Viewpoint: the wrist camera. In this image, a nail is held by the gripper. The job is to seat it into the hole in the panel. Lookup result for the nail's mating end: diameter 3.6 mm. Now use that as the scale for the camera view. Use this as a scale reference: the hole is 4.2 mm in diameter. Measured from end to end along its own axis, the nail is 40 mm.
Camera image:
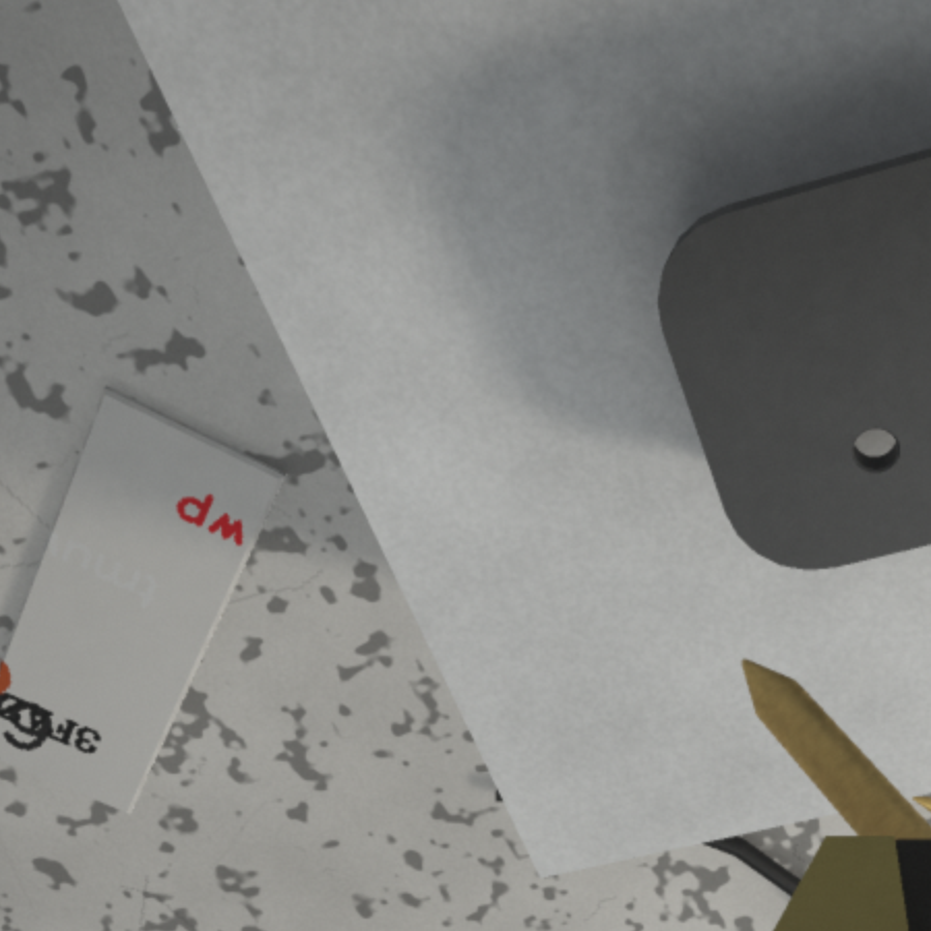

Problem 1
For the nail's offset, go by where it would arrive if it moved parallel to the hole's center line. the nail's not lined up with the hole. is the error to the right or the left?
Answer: to the left
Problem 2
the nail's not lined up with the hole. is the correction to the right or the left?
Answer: to the right
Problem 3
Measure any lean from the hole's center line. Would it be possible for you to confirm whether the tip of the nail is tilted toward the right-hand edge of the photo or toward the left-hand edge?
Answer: It is tilted toward the left-hand edge.
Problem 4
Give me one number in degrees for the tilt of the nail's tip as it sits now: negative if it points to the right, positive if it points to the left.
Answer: +28°
